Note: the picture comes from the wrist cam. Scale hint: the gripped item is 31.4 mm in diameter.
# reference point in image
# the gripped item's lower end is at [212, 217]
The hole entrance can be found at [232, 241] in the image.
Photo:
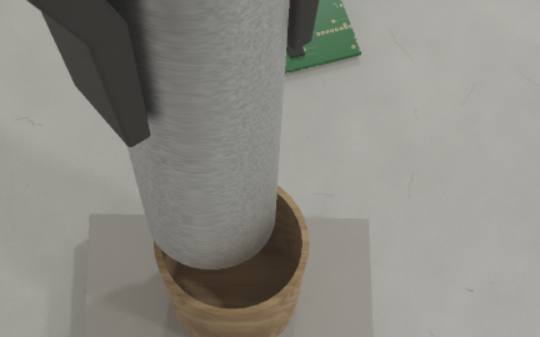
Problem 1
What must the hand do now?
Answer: Tilt the gripped item's top 9° towards the camera, pivoting on its tip. Shift the gripped item 4.4 mm right and 5.7 mm towards the camera. Then guide it straight in.
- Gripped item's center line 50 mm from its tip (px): [196, 56]
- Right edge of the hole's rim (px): [301, 236]
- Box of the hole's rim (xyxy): [161, 177, 301, 308]
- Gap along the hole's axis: 2.2 mm
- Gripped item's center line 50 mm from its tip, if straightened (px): [195, 92]
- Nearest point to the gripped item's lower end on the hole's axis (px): [231, 237]
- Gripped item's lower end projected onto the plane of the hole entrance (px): [212, 221]
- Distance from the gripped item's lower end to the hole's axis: 7.2 mm
